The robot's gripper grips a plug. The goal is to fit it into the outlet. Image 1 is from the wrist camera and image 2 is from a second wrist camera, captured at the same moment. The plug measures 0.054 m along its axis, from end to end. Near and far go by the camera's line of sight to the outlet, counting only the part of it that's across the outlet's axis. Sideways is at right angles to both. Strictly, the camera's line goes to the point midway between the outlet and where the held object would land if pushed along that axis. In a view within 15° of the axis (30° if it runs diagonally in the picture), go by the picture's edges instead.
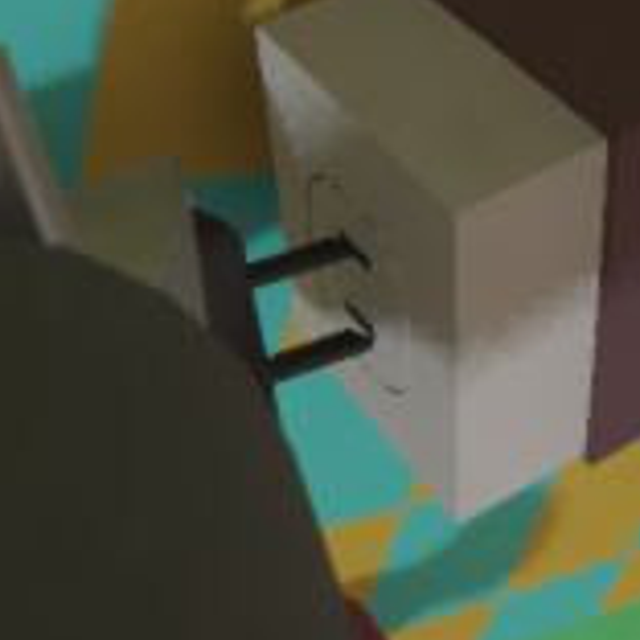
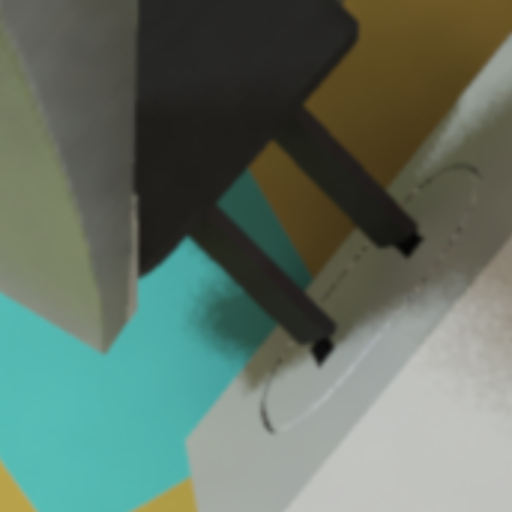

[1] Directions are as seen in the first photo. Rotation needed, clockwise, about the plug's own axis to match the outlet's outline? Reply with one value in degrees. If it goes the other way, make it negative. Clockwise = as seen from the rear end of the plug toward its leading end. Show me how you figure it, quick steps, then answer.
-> Across its leading end, its midline runs from (344, 239) to (364, 342)
Matched to the outlet, that would run from (356, 249) to (352, 331)
So it's rolled about 26° anticlockwise
Answer: 26

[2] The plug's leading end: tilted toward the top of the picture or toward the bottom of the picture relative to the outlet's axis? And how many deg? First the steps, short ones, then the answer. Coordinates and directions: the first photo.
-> Leading end at (354, 291)
10 mm back along its center line: (285, 315)
If it were straight, that would be at (287, 323)
The difference has a component of 8.3 px toward the top of the picture
At about 7.93 px/mm, that's 8.3 / 7.93 = 1.0 mm
Its rear end leans asin(1.0 / 10) = 6° that way, so its leading end points toward the bottom of the picture
Answer: 6° down

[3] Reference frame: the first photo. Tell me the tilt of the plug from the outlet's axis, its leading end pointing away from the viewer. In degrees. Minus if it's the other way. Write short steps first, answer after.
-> Leading end at (354, 291)
10 mm back along its center line: (285, 315)
If it were straight, that would be at (287, 323)
The difference has a component of 1.2 px toward the viewer
At about 2.25 px/mm, that's 1.2 / 2.25 = 0.5 mm
Its rear end leans asin(0.5 / 10) = 3° that way, so its leading end points away from the viewer
Answer: 3

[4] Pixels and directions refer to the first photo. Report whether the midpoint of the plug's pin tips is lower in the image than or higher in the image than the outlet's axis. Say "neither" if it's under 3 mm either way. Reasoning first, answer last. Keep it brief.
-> Leading end at (354, 291), outlet at (357, 286)
Gap along the axis ≈ 1.0 mm
Pushed straight in, it lands at (361, 288)
Its miss has a component of 3.8 px toward the bottom of the picture
Scale that way ≈ 7.77 px/mm
Offset = 3.8 / 7.77 = 0.5 mm
Answer: neither
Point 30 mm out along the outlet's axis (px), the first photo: (149, 384)
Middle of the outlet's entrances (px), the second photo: (364, 296)
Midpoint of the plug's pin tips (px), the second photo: (361, 288)
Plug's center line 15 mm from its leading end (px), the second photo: (245, 171)
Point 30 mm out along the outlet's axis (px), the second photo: (103, 86)
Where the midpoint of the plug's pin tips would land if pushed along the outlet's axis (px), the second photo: (369, 294)
